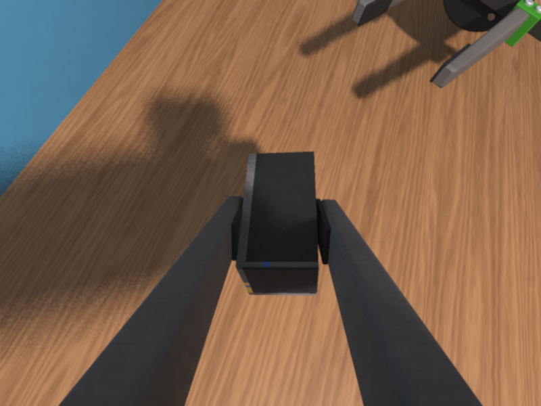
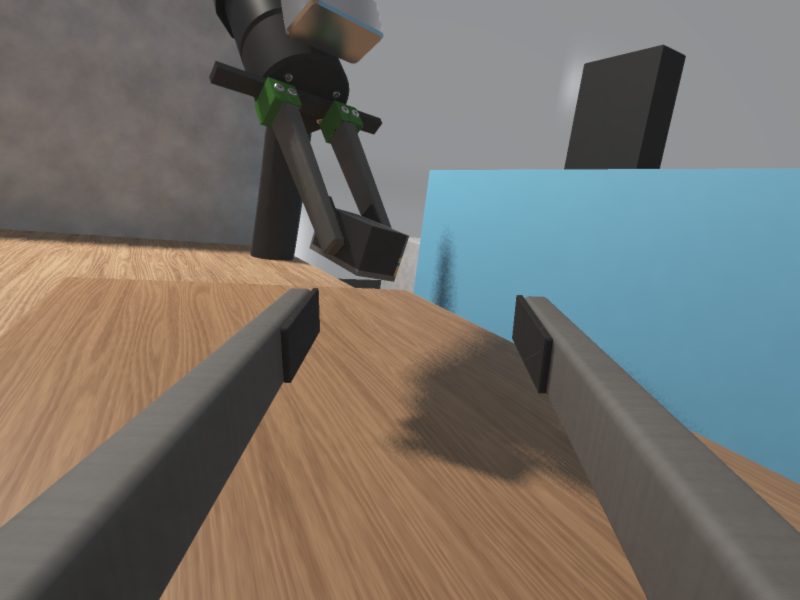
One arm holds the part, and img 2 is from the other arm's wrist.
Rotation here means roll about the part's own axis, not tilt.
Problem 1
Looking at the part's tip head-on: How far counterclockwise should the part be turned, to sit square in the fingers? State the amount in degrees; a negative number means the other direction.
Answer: 5
